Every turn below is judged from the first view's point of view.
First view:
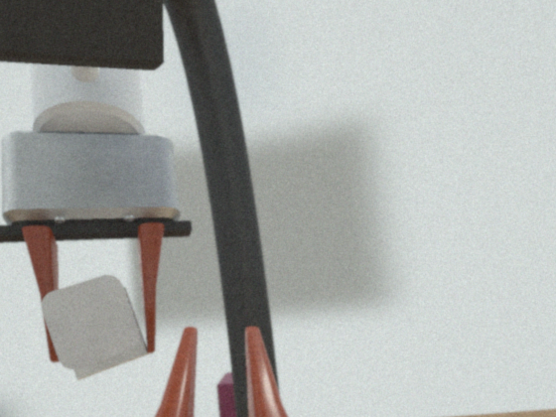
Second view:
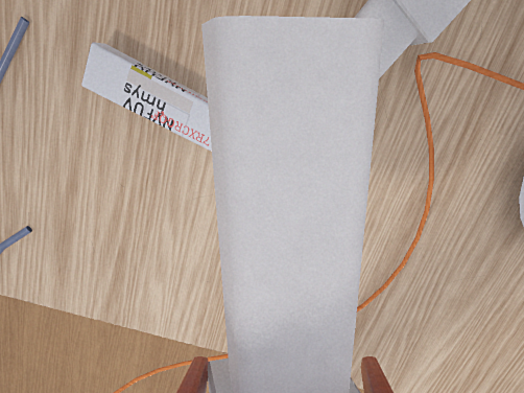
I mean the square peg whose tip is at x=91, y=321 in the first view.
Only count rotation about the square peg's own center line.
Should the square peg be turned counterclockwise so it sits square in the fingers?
No
